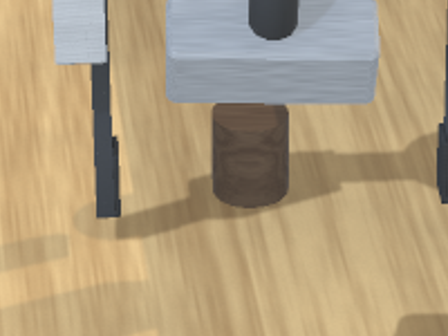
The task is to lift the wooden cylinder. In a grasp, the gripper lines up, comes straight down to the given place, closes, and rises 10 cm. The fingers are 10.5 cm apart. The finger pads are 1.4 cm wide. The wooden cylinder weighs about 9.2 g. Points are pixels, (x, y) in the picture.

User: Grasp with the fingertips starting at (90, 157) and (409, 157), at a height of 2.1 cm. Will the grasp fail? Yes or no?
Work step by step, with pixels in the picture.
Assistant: Way in: clear.
The fingers overlap it by 0.8 cm from their tips.
They only catch its edge, so the first finger pushes it aside.
Answer: Yes
